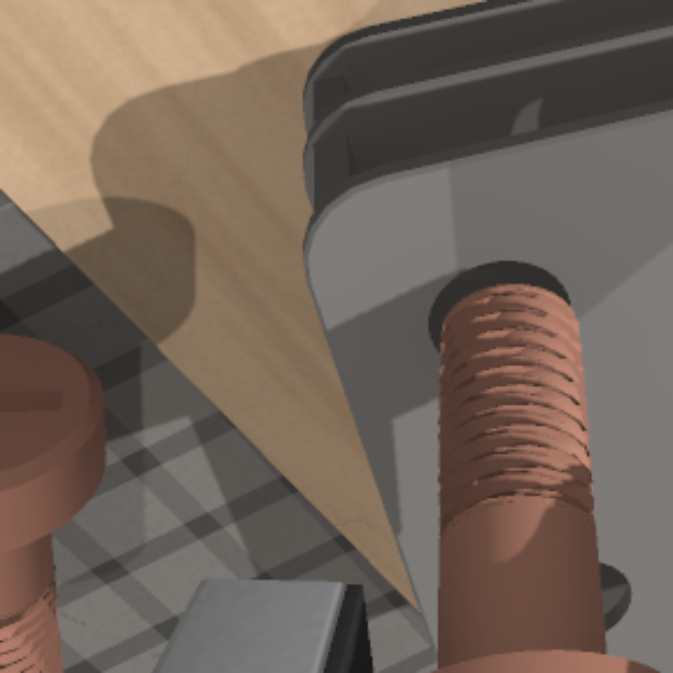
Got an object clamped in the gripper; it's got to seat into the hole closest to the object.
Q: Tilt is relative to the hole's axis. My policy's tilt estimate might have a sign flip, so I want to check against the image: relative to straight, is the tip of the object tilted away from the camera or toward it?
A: The tip is tilted toward the camera.
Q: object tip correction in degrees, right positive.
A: -7
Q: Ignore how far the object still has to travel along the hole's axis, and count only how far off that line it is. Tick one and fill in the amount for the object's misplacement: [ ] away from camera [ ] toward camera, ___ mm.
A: Toward camera, 1 mm
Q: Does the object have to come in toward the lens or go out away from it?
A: out
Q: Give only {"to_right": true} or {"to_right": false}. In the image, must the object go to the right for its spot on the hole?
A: {"to_right": false}
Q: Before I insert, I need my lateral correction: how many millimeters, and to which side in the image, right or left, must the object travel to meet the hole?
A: 1 mm, left
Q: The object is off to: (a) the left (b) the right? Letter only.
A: b
